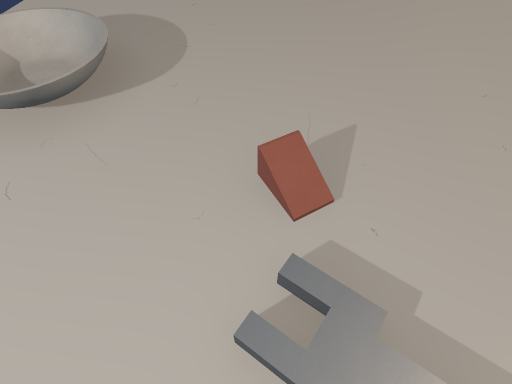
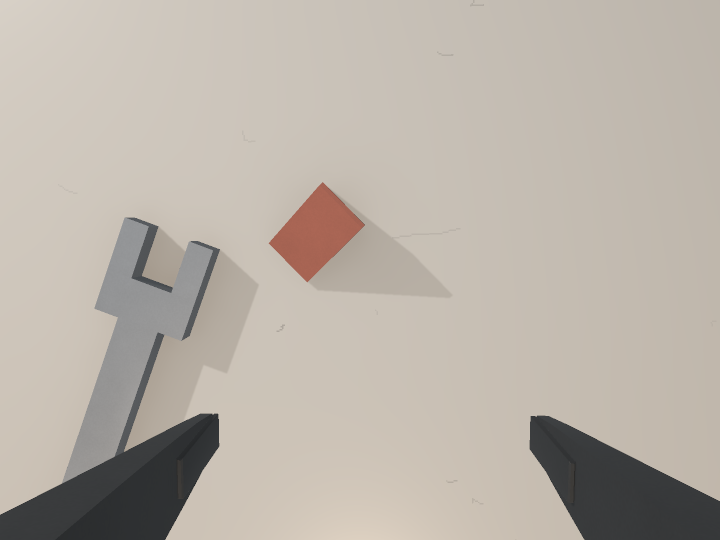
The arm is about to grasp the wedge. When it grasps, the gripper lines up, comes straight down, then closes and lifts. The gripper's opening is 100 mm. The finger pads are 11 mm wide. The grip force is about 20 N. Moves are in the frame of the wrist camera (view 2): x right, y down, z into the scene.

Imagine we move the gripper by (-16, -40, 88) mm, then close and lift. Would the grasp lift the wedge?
No

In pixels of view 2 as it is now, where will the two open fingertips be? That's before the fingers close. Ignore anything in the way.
(234, 294) and (439, 295)

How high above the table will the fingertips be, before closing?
15 mm

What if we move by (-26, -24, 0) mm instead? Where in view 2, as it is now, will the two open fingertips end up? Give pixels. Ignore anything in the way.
(140, 354) and (449, 356)
